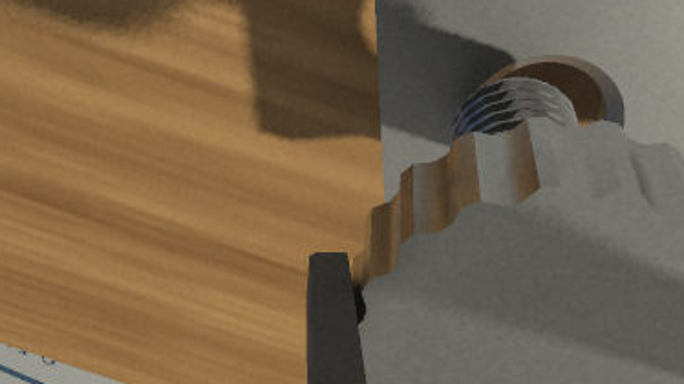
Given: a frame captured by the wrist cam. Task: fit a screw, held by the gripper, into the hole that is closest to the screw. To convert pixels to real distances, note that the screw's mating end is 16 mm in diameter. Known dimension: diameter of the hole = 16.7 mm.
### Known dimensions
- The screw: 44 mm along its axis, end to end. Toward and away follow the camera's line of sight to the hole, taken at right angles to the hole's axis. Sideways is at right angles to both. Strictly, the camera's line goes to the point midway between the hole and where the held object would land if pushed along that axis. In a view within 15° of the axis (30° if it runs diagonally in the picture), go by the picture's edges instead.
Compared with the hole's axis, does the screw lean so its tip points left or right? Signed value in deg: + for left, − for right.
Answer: -1

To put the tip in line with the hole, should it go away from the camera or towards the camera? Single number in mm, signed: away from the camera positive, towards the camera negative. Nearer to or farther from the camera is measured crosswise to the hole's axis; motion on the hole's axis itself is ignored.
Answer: 3.5

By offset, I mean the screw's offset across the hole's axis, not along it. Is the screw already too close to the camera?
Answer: Yes

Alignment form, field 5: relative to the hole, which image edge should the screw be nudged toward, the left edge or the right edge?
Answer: Right edge

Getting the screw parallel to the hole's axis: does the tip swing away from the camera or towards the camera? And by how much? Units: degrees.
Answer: 1° towards

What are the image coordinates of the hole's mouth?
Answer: [542, 126]

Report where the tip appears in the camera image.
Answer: [511, 130]

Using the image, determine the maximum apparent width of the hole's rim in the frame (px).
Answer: 133

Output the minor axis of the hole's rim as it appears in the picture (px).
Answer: 107

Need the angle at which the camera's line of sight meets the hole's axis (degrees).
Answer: 31

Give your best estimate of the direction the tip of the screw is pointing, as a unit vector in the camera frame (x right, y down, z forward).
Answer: [0.16, -0.60, 0.78]

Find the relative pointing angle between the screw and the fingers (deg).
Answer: 7

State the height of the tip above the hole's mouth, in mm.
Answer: 5.1

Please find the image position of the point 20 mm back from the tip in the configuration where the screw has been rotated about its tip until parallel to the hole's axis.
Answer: [529, 218]

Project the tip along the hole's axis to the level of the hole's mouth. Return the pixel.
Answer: [508, 110]
